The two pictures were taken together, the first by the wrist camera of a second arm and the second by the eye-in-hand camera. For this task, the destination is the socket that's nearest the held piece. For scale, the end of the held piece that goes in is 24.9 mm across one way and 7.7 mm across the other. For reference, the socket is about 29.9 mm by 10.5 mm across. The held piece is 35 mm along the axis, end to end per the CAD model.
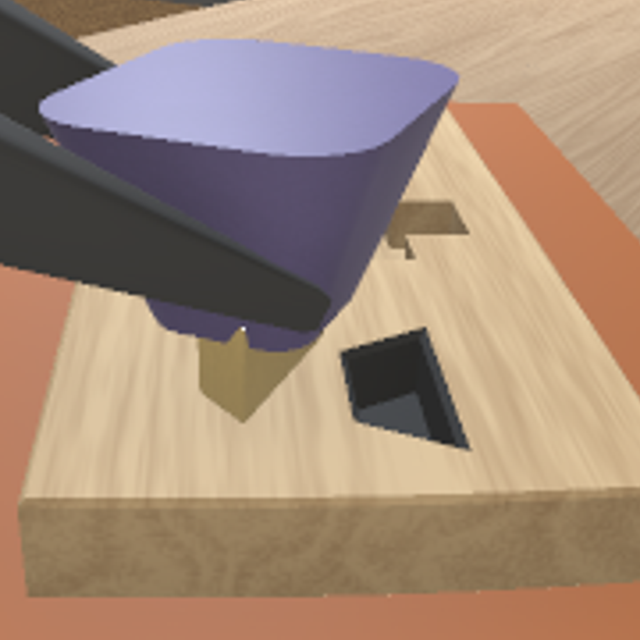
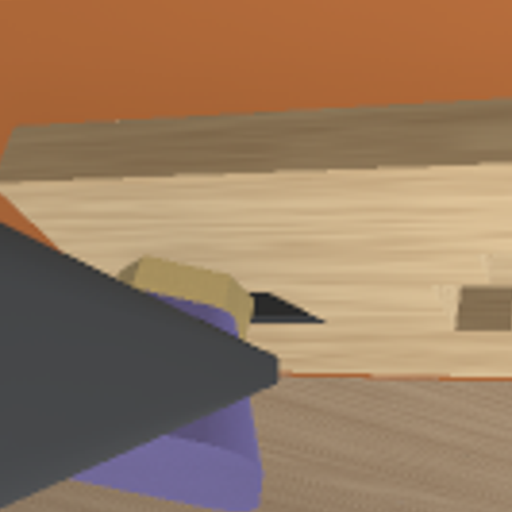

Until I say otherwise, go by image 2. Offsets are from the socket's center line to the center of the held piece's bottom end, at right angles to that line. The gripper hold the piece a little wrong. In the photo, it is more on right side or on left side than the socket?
Left side

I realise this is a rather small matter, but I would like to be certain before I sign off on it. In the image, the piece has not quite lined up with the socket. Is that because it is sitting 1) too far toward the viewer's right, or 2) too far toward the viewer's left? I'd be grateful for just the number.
2

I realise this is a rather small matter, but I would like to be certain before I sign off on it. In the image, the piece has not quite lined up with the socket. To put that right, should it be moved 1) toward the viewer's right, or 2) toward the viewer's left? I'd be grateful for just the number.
1

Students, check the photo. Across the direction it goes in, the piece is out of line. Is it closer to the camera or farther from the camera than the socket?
Closer

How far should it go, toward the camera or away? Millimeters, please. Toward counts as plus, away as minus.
-13.9 mm

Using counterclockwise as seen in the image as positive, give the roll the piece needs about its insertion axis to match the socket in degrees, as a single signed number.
26
